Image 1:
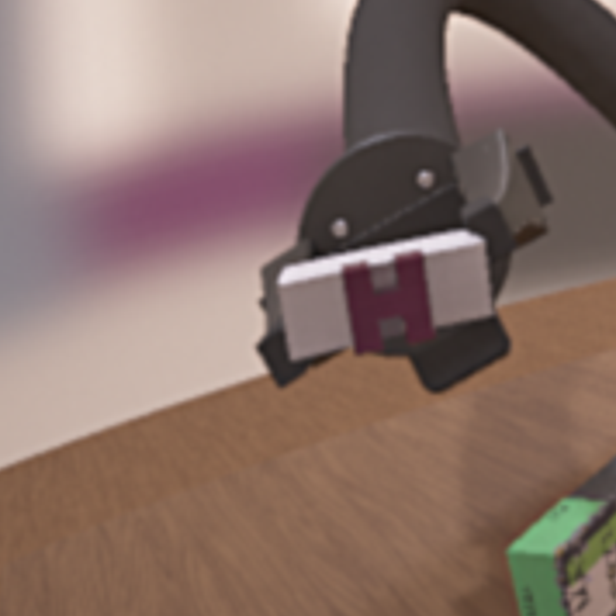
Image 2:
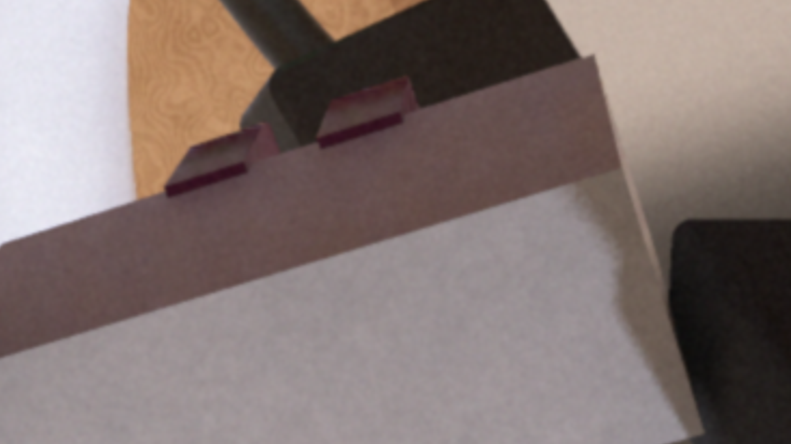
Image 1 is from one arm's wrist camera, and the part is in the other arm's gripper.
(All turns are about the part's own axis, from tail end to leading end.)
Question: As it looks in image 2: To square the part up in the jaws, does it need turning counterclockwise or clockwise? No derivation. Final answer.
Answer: Clockwise
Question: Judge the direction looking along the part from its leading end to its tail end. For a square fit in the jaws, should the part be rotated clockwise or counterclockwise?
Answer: Counterclockwise
